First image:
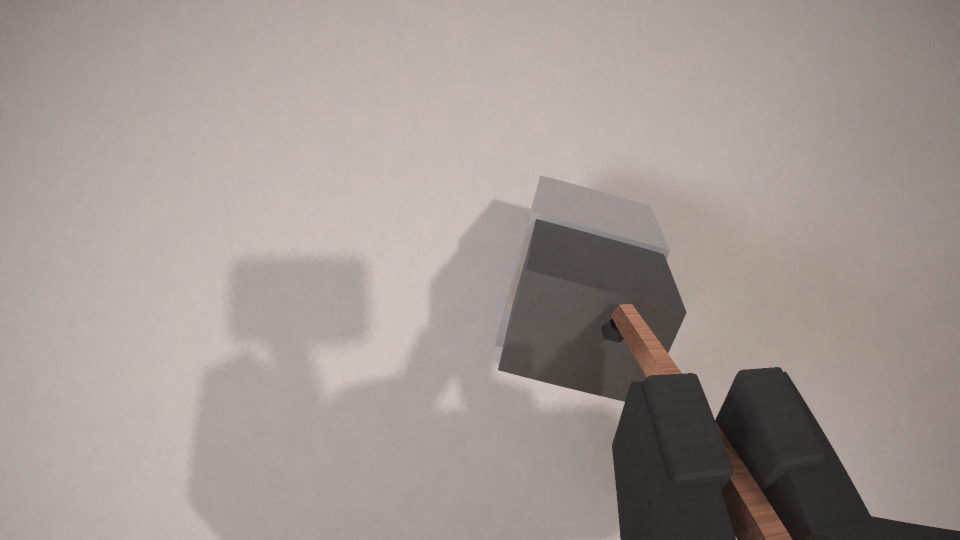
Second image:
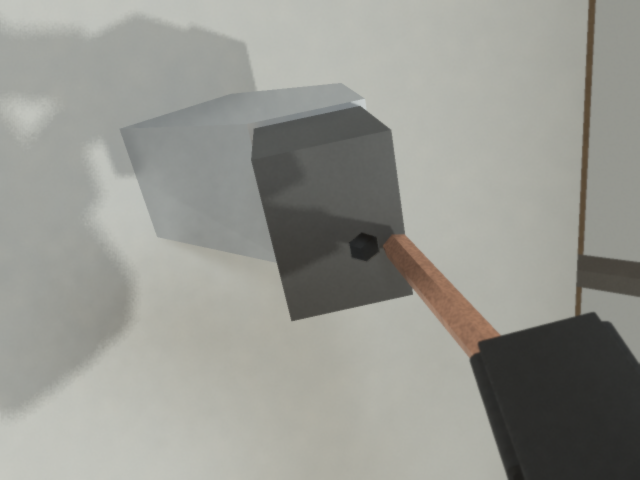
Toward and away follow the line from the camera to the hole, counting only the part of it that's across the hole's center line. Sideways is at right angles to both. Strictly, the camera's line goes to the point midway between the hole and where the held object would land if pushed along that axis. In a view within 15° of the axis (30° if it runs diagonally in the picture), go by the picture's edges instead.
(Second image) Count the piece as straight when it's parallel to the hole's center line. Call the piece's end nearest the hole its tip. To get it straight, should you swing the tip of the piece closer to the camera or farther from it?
farther

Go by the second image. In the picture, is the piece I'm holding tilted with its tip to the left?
Yes

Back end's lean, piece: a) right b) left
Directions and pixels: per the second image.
a

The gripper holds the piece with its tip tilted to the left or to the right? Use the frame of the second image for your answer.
The tip is tilted to the left.

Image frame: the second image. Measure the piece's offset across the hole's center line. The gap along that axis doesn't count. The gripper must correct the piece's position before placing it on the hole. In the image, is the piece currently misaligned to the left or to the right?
To the right

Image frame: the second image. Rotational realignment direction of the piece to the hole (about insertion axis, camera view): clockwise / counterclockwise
clockwise
